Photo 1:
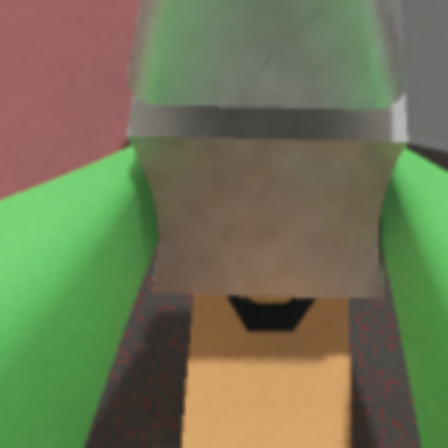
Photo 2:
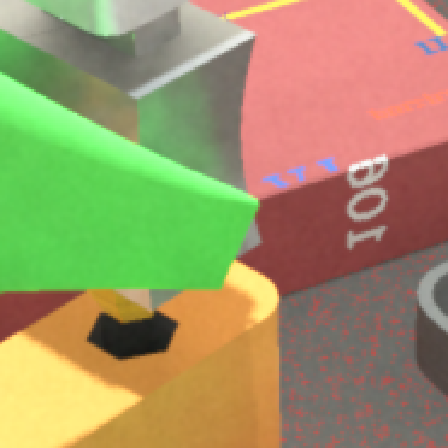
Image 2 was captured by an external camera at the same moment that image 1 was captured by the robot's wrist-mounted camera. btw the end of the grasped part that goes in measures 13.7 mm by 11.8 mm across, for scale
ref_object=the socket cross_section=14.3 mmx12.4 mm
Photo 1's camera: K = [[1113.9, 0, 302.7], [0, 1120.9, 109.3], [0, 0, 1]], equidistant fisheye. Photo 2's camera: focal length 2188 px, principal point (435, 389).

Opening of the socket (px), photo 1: (271, 298)
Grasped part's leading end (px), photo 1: (271, 281)
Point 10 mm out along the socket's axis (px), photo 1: (271, 263)
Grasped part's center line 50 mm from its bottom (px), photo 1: (269, 53)
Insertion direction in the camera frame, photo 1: [-0.02, 0.66, 0.75]
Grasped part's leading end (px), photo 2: (131, 304)
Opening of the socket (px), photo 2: (132, 331)
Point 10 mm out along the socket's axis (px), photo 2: (129, 277)
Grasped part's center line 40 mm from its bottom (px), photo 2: (114, 69)
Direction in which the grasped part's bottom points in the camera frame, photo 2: [-0.03, 0.77, 0.63]
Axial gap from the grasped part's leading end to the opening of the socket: 5.0 mm
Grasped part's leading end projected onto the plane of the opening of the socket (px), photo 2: (132, 331)
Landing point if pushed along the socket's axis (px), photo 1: (271, 298)
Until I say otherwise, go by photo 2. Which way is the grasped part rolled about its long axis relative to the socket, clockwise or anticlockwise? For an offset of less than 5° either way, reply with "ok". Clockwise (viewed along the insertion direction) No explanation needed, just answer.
ok
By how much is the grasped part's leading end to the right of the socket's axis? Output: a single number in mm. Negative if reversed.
0.0
